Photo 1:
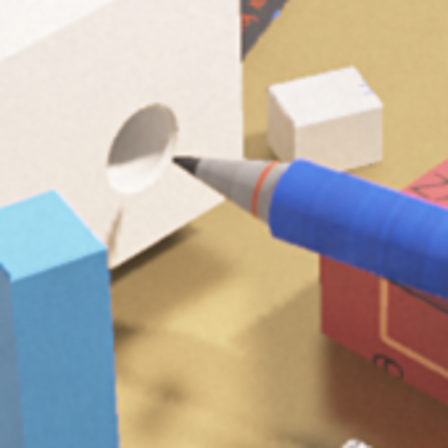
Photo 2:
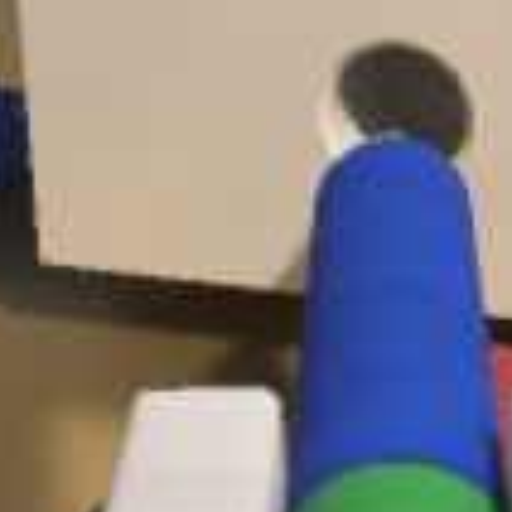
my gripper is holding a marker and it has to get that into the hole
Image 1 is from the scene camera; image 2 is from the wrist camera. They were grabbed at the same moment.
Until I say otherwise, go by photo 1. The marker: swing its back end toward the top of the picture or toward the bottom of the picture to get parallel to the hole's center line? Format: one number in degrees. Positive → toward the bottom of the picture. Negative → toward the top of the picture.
10
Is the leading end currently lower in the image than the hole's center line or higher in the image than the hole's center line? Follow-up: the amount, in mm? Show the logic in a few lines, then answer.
Leading end at [173, 158], hole at [142, 148]
Gap along the axis ≈ 7.5 mm
Pushed straight in, it lands at [147, 143]
Its miss has a component of 6.5 px toward the top of the picture
Scale that way ≈ 4.95 px/mm
Offset = 6.5 / 4.95 = 1.3 mm
=> higher, 1.3 mm
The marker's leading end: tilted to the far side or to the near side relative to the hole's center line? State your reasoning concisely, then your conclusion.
If it were straight, the marker would be seen about 53° from end-on
It's seen about 63° from end-on
Its back end leans 63 - 53 = 10° to the far side, so its leading end points to the near side
=> near side
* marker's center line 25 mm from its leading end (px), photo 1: [280, 196]
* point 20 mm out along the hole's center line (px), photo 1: [212, 189]
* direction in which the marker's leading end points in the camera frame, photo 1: [-0.88, -0.32, 0.34]
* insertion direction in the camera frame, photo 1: [-0.74, -0.44, 0.50]
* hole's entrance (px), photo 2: [395, 118]
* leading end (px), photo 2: [391, 134]
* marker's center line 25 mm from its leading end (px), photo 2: [392, 206]
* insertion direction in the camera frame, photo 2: [0.21, -0.46, 0.87]
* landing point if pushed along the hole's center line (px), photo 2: [406, 116]
